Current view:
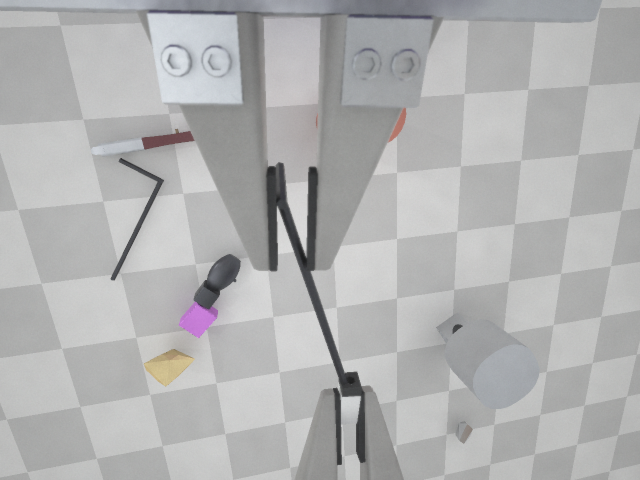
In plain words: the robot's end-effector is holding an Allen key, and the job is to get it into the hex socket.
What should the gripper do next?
Swing the Allen key's rear end 15.6° right and 6.1° away from the camera, pivoting on its tip. Shift the Allen key 2.5 mm right and 2.1 mm away from the camera. Then guide it straight in.
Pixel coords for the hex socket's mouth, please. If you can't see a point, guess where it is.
[350, 379]
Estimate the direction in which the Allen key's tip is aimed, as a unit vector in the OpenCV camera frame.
[0.27, 0.81, 0.53]
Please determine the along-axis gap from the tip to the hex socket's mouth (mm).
0.5 mm
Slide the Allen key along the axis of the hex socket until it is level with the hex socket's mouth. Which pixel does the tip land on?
[343, 382]
